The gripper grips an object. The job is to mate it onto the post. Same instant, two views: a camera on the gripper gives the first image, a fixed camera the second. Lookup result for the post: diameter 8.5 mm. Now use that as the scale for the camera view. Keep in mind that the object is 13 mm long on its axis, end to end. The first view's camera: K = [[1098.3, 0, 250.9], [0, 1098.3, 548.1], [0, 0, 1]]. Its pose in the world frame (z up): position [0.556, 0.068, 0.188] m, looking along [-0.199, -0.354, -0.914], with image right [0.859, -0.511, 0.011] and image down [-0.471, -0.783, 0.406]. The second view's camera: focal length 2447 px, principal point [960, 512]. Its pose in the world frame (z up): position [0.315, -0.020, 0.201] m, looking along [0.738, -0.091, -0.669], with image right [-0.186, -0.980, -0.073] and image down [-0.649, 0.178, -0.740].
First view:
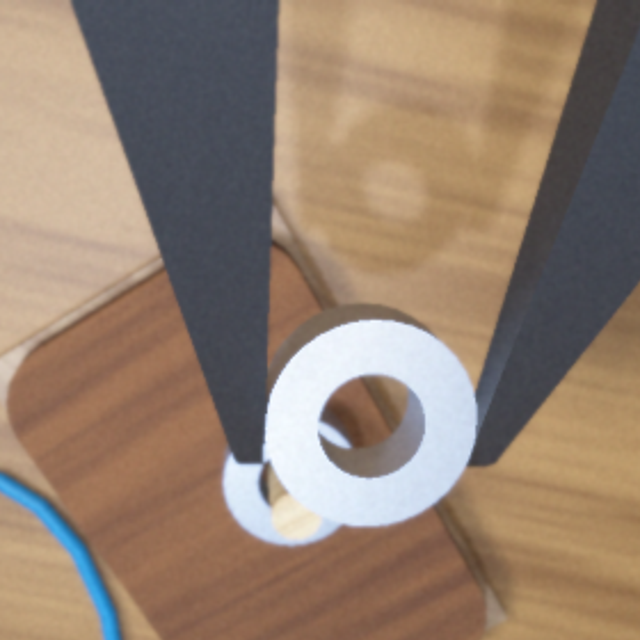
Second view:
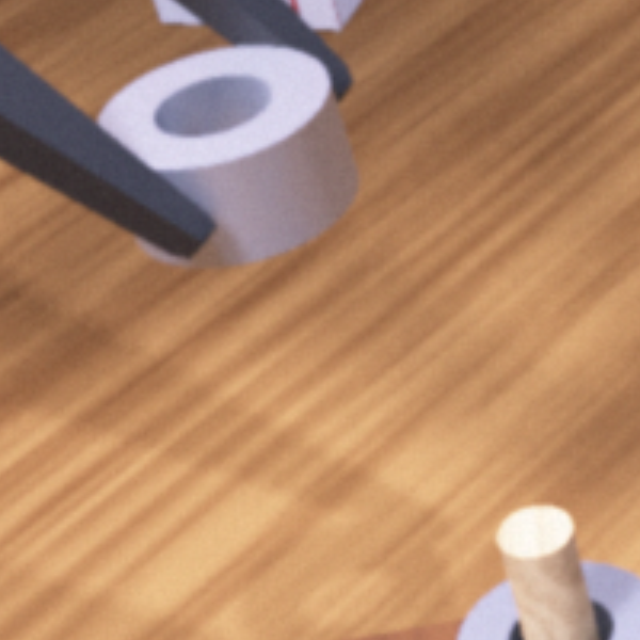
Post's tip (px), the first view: [296, 516]
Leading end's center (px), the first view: [358, 400]
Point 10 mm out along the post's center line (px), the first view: [299, 540]
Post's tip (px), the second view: [534, 531]
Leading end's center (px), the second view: [247, 204]
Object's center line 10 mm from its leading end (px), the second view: [220, 126]
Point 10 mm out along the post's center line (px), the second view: [517, 465]
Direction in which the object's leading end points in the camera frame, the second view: [0.10, 0.76, 0.64]
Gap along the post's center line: 36.1 mm
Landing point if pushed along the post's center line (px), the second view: [328, 454]
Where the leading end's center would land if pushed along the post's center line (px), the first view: [335, 335]
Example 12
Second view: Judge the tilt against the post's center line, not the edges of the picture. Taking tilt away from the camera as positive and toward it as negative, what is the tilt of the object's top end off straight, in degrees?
+2°
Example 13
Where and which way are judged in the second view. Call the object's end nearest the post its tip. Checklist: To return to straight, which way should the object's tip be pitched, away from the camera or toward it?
The tip should be pitched 2° away from the camera.
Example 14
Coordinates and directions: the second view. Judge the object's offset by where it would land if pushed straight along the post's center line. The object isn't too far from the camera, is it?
Yes, it is.
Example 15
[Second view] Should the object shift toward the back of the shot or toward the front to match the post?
Toward the front
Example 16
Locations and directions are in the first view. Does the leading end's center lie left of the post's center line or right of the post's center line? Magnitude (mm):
Right, 12.2 mm
